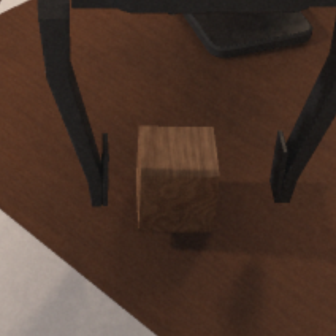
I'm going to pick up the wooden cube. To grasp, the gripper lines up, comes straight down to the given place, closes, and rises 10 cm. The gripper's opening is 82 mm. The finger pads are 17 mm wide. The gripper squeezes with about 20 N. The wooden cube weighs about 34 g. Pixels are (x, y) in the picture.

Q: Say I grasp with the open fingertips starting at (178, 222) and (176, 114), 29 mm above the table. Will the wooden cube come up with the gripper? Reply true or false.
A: true
